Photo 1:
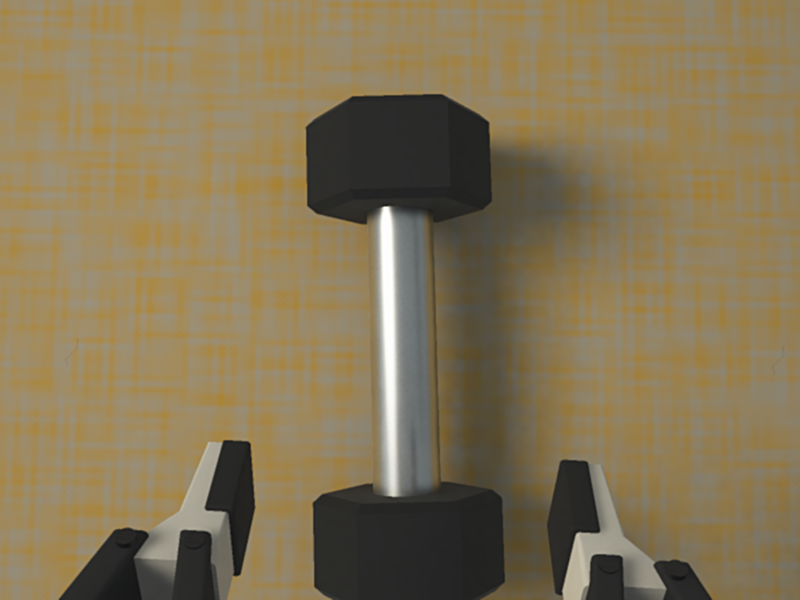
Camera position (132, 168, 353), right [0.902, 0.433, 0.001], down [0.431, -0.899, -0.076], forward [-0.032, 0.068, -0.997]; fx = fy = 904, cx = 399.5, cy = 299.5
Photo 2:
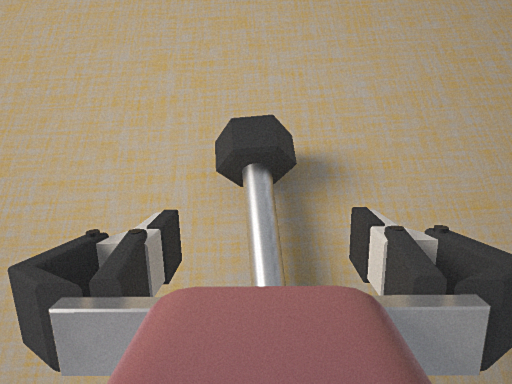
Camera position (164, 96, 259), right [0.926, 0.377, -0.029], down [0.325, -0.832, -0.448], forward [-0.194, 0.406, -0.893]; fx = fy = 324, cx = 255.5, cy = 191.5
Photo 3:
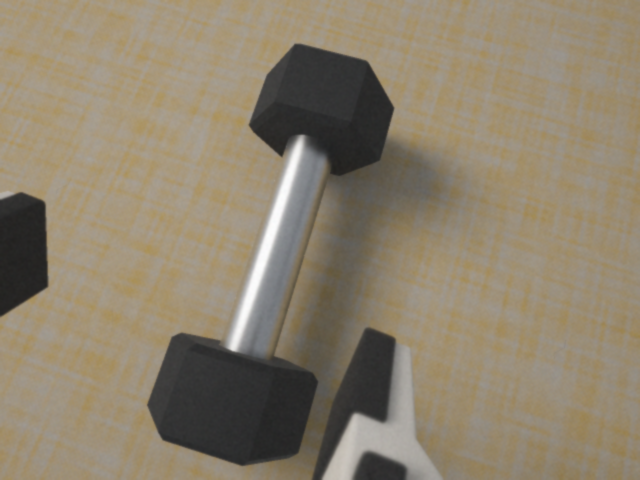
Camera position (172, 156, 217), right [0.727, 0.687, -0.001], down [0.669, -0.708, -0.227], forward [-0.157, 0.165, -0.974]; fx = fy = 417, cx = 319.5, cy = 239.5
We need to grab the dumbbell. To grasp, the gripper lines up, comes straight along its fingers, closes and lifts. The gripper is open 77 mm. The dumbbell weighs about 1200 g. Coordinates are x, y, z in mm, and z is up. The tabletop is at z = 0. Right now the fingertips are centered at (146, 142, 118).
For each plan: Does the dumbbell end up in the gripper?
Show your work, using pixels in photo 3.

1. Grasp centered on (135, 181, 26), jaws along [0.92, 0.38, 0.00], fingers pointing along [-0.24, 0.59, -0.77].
Open fingertips: (224, 213) and (376, 270)
Their height above the table: 26 mm
Way in: clear.
The fingers overlap it by 29 mm from their tips.
Width at the pads: 25 mm
Once gripped, the pads press on it head-on.
Weight: about 1200 g
Center of mass: (280, 244)
The pads can hold that.
Answer: Yes.
